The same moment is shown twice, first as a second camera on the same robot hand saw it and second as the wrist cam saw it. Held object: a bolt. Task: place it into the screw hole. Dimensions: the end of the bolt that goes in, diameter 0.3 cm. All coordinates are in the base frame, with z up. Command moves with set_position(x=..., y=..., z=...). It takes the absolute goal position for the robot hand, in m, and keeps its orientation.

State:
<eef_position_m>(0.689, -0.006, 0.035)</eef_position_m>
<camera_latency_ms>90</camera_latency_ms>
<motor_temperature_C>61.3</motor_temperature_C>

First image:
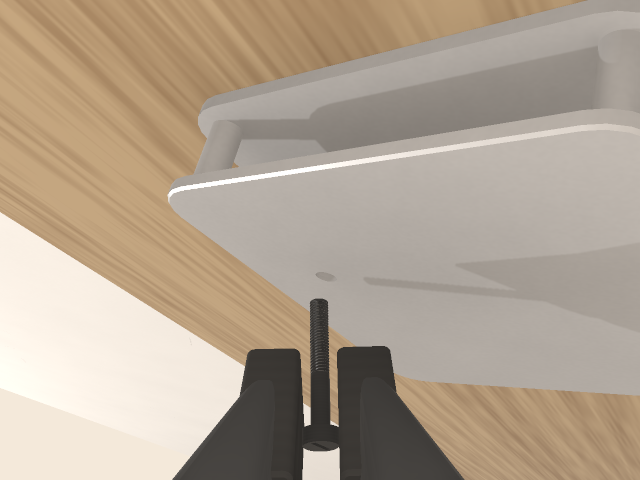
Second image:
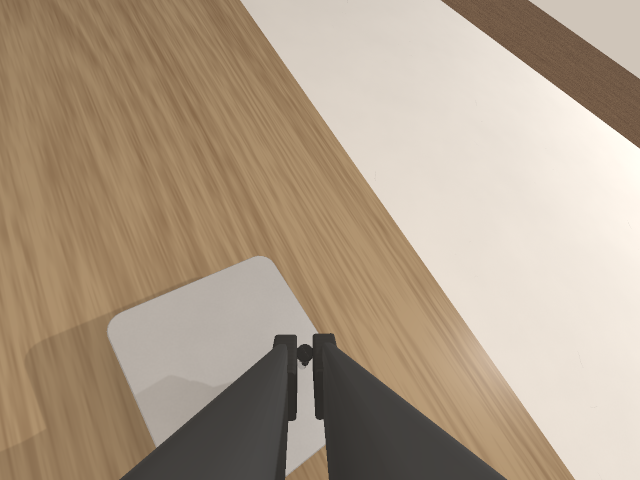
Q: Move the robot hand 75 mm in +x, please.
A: set_position(x=0.764, y=-0.006, z=0.035)
